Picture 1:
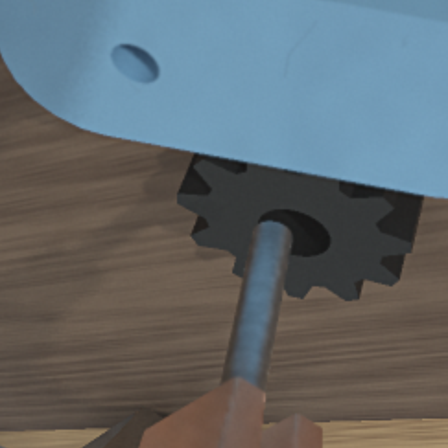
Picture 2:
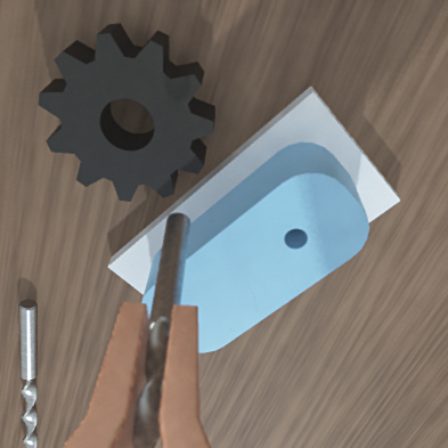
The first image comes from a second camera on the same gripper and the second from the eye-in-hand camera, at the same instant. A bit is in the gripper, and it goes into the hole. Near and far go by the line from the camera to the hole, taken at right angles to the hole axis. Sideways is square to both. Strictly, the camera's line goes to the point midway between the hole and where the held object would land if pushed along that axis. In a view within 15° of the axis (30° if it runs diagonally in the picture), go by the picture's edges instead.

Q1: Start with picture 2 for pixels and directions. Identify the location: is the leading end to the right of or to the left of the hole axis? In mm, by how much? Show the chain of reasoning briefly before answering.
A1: Leading end at [178, 220], hole at [295, 238]
Gap along the axis ≈ 3.6 mm
Pushed straight in, it lands at [180, 213]
Its miss has a component of 116.0 px to the left
Scale that way ≈ 3.8 px/mm
Offset = 116.0 / 3.8 = 30.5 mm
=> 30.5 mm left
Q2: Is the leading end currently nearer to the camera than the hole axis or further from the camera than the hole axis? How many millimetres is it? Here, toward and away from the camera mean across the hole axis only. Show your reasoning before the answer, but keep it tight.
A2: Picture 2: leading end at [178, 220], hole at [295, 238]
Picture 1: leading end at [273, 232], hole at [135, 64]
Let g be the gap along the axis, d the offset away from picture 2's camera, and s the offset to the right in picture 2
s ≈ -30.6 mm
In picture 2 it looks -9.2 mm out along the axis: 0.52 g + 0.84 d + 0.17 s = -9.2
In picture 1 it looks 11.9 mm out along the axis: 0.75 g - 0.64 d - 0.16 s = 11.9
Solving: g = 3.5 mm, d = -6.9 mm
=> 6.9 mm nearer
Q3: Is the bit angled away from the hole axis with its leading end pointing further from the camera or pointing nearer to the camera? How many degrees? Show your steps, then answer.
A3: If it were straight, the bit would be seen about 30° from end-on
It's seen about 40° from end-on
Its tail end leans 40 - 30 = 10° further from the camera, so its leading end points nearer to the camera
=> 10° nearer
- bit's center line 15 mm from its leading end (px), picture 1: [258, 307]
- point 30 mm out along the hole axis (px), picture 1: [43, 245]
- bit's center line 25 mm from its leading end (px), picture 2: [168, 293]
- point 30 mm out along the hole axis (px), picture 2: [306, 308]
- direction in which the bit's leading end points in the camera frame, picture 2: [-0.02, -0.71, 0.70]
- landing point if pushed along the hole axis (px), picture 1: [279, 215]
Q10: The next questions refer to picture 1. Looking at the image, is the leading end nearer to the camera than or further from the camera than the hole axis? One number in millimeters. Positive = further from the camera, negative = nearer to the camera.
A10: 17.8
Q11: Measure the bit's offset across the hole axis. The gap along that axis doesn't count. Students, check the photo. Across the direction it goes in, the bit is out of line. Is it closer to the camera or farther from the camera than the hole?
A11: Farther
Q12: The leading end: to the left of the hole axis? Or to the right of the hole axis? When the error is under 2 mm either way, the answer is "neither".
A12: right
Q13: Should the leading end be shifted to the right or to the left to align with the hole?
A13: left
